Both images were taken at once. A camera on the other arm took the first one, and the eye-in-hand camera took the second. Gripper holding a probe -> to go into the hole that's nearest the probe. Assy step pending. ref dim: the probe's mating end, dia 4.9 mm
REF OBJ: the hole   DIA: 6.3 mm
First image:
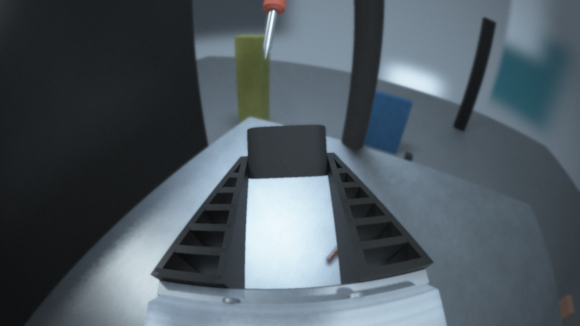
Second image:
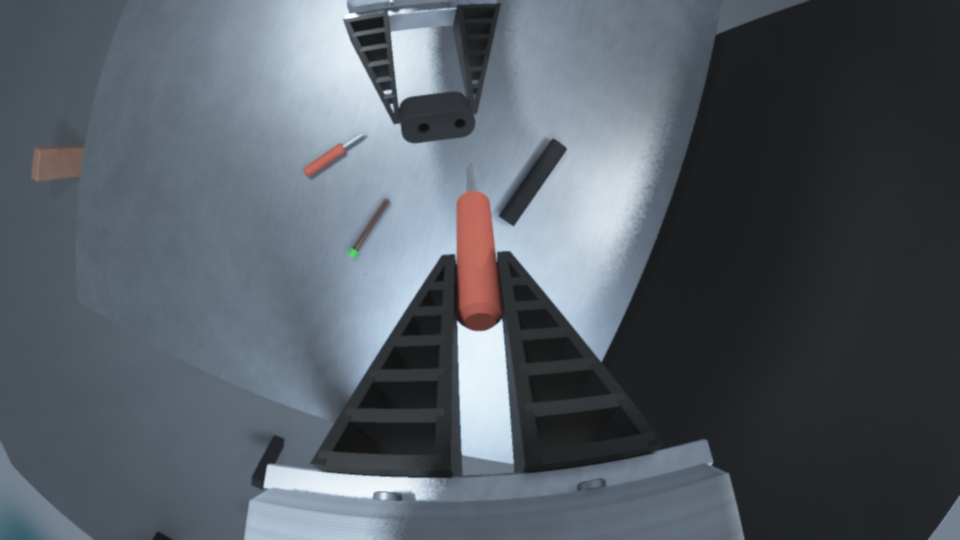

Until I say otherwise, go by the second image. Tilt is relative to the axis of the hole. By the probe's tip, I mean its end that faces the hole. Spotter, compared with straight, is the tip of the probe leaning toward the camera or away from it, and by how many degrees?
Away from the camera, 9°
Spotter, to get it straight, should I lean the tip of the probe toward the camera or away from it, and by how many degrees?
Toward the camera, 9°
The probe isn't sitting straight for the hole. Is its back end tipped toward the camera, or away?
Toward
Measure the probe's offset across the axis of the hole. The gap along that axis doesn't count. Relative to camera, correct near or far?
Far
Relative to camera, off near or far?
Near
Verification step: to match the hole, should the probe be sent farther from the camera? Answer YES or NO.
YES
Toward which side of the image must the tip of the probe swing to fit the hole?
Left
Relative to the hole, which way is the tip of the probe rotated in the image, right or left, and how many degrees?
Right, 7 degrees
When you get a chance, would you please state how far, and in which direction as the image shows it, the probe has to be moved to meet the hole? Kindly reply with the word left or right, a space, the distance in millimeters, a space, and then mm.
right 1.3 mm
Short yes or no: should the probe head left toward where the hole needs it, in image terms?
No
